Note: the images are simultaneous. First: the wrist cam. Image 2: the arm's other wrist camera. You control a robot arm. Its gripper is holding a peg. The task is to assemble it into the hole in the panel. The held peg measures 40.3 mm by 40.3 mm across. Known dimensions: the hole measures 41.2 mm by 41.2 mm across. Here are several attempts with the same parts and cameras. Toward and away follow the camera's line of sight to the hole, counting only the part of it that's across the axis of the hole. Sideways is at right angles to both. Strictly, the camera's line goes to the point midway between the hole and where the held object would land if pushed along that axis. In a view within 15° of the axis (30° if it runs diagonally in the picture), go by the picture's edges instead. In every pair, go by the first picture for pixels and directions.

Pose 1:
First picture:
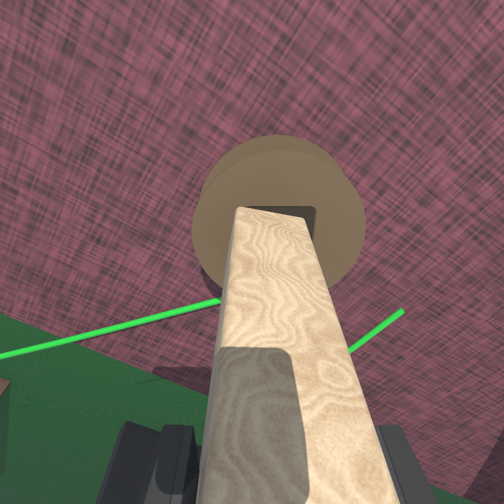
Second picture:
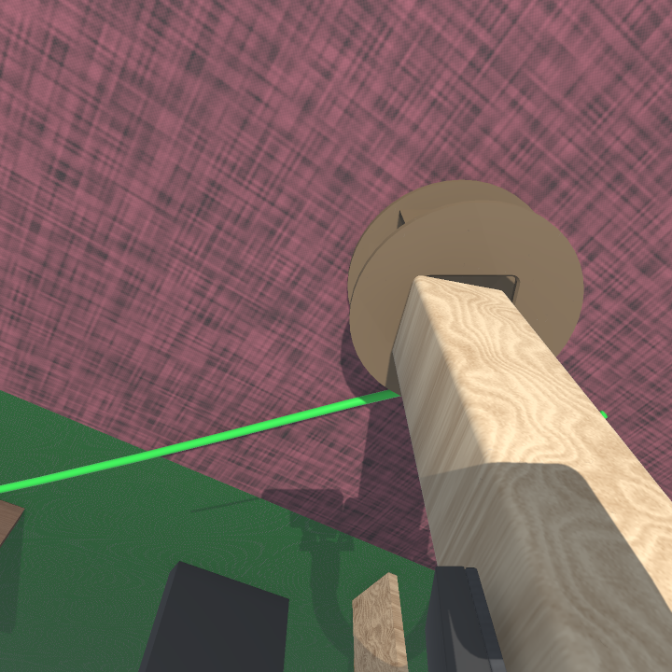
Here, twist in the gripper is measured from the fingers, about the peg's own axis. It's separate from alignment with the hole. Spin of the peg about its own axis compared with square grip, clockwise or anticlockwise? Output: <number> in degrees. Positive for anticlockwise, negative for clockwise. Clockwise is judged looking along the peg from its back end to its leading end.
-11.1

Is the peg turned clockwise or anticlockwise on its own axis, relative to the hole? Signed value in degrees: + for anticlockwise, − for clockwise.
-11.1
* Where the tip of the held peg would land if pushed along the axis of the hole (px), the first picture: (264, 240)
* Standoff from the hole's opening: 0.23 cm

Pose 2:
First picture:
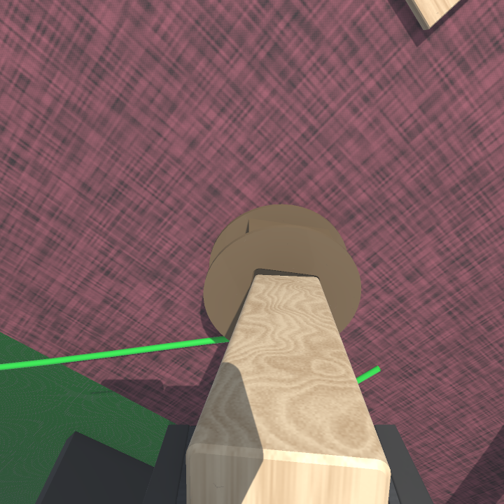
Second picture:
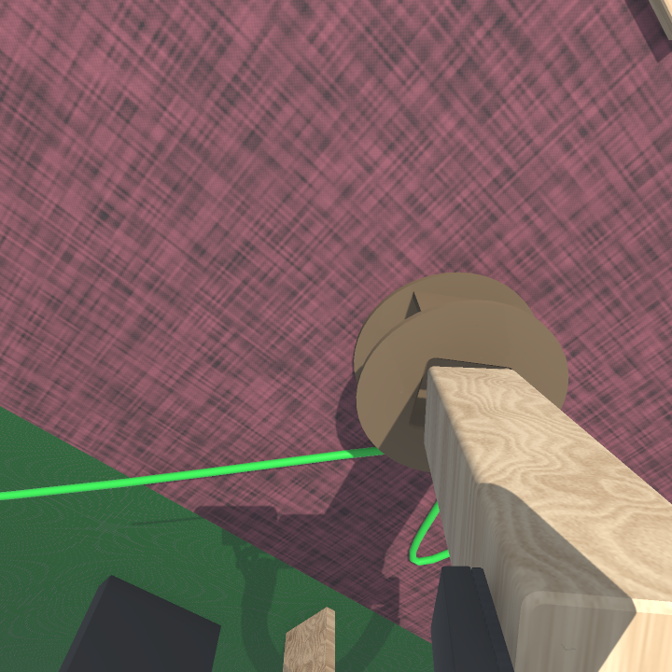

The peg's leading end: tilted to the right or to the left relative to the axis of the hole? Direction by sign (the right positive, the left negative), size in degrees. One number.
2.9

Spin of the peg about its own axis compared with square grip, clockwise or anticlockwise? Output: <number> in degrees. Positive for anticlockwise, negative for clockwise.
-1.0

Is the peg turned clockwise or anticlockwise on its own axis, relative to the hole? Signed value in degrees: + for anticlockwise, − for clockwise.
8.6

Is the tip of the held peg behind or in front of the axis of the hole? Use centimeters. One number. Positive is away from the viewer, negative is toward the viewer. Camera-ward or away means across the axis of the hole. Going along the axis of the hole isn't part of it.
-0.10
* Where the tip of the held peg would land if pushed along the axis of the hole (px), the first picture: (284, 297)
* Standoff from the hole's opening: 0.91 cm

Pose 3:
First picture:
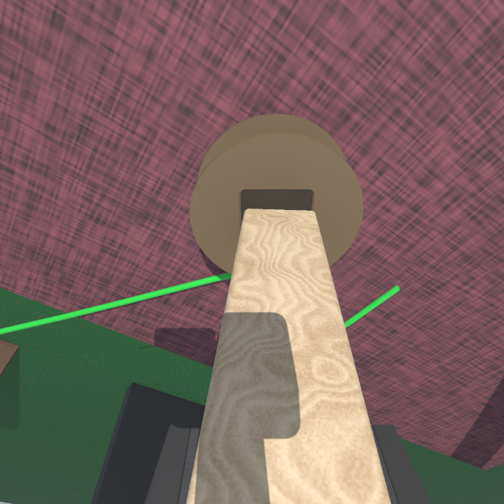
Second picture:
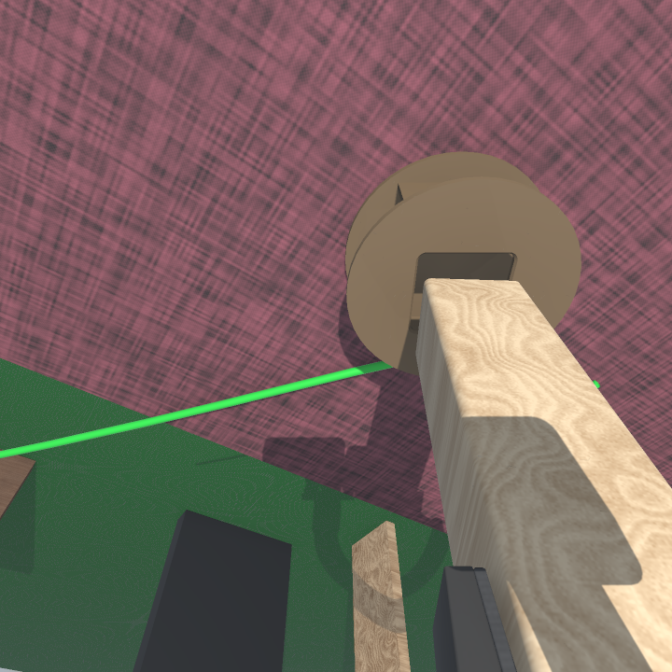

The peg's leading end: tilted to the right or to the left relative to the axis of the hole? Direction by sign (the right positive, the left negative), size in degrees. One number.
2.3

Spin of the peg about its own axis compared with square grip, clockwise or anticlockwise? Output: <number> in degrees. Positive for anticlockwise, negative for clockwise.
-0.6

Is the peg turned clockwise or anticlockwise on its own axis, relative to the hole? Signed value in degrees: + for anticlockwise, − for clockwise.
-0.4

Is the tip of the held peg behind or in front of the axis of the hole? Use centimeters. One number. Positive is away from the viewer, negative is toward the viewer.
0.71
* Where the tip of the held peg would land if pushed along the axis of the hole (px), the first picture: (277, 231)
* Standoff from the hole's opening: 0.96 cm

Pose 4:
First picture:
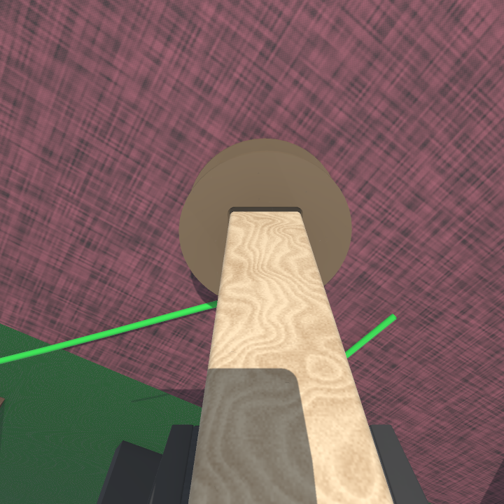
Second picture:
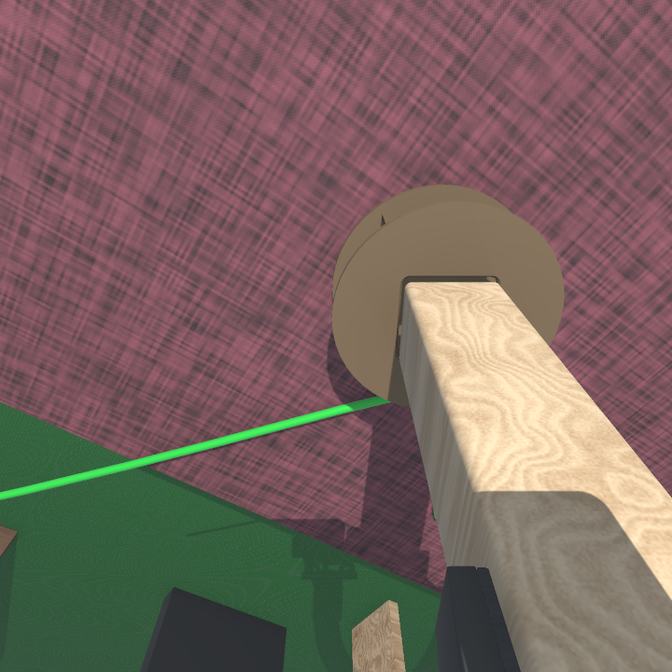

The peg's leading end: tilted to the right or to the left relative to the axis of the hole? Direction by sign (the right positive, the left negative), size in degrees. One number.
0.0

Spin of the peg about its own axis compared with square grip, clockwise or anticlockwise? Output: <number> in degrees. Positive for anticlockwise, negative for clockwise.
0.0

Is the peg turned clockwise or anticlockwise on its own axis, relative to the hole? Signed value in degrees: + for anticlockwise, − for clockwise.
0.0

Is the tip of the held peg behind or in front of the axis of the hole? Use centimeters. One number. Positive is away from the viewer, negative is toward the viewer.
0.00
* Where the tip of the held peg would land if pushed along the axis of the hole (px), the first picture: (264, 240)
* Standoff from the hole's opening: 0.26 cm

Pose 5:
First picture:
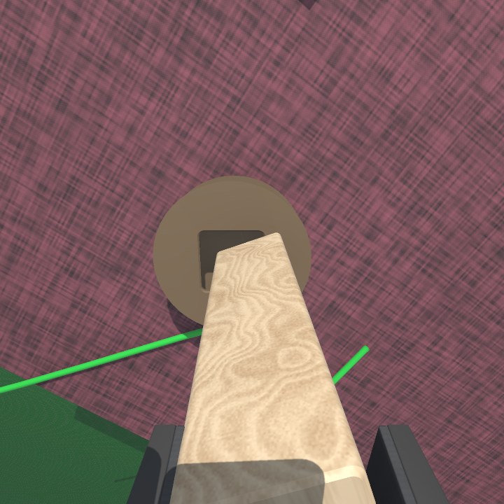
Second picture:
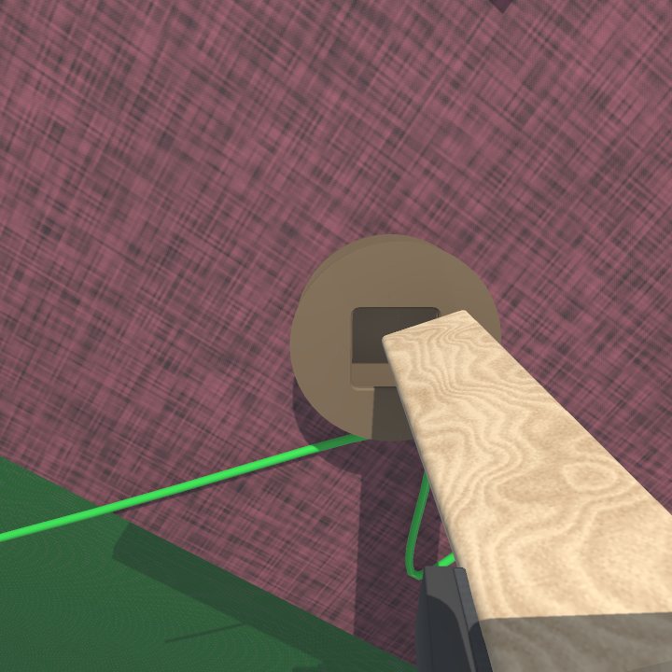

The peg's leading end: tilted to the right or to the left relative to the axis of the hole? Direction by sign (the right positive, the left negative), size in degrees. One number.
-1.9

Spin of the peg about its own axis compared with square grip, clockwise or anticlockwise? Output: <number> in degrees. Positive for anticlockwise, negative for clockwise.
19.0

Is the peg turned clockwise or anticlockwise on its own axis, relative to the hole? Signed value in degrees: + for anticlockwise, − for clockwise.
19.0
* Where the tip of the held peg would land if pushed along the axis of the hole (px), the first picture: (257, 263)
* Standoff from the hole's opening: 1.29 cm

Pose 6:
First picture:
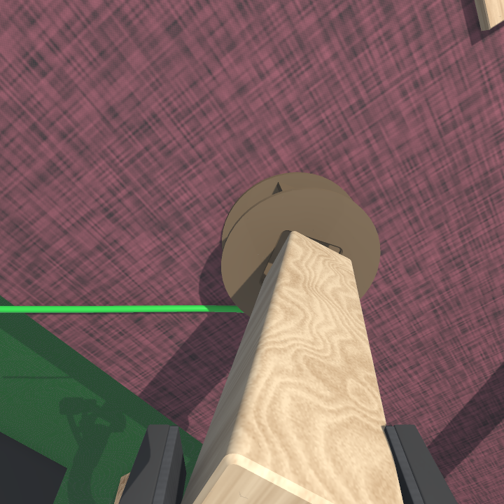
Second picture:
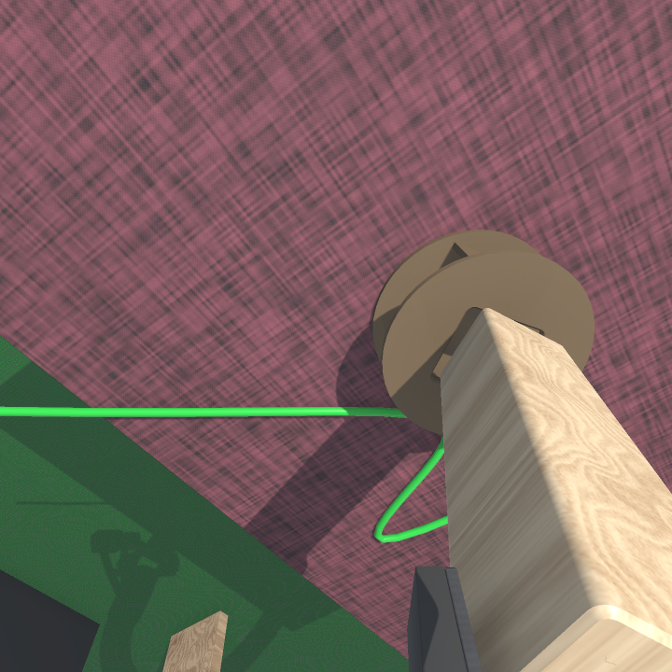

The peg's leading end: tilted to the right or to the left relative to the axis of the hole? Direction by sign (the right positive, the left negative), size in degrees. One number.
10.7

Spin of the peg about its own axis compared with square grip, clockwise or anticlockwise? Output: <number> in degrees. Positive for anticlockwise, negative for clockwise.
-25.3

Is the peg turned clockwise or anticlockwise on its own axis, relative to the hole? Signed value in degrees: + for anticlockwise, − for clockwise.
-3.9

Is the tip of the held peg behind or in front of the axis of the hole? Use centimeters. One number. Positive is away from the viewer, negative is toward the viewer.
-0.32
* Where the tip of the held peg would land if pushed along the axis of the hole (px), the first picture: (302, 262)
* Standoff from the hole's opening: 1.18 cm
